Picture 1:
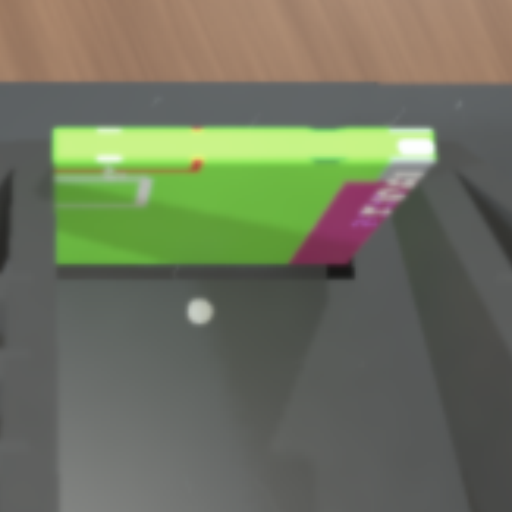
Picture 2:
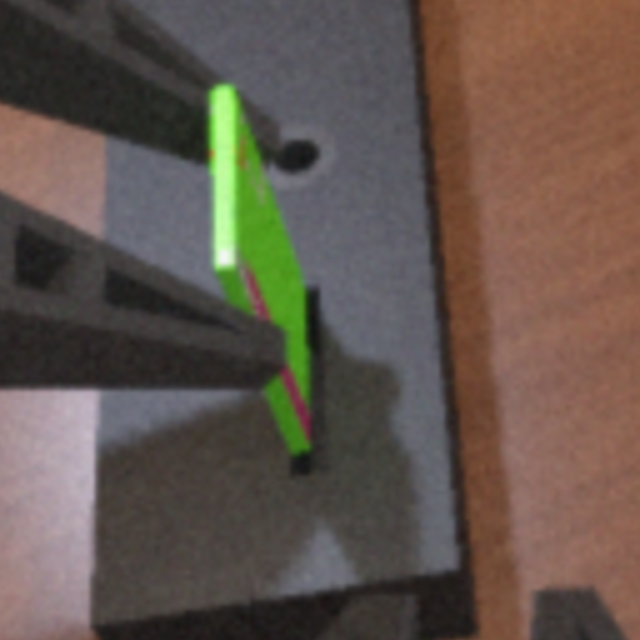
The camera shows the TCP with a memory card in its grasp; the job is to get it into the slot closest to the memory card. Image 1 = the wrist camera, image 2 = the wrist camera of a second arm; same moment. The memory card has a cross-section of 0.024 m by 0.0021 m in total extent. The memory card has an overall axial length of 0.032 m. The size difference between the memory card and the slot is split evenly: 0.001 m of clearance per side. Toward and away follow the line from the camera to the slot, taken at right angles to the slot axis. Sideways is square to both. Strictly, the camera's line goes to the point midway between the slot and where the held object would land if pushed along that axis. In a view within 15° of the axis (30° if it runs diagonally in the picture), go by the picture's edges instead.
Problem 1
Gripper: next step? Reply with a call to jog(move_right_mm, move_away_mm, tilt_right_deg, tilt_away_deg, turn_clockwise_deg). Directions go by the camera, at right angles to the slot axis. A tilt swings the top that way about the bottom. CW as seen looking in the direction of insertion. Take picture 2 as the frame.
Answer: jog(0.3, -0.2, 0, 0, 0)
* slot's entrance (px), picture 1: [198, 254]
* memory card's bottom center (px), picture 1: [199, 251]
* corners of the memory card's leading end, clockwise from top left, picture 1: [53, 238], [344, 238], [346, 263], [53, 263]
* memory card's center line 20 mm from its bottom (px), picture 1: [225, 191]
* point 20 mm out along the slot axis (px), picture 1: [224, 194]
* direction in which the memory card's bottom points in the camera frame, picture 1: [0.00, 0.26, 0.97]
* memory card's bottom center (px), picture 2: [297, 364]
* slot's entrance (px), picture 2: [305, 378]
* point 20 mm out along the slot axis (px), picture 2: [263, 267]
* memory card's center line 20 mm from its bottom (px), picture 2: [253, 250]
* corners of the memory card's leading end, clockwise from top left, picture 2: [285, 282], [303, 279], [310, 450], [291, 453]
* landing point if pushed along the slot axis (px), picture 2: [303, 377]
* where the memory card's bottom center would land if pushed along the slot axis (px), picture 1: [196, 258]

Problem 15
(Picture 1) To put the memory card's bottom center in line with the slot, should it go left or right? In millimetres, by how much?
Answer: 0 mm
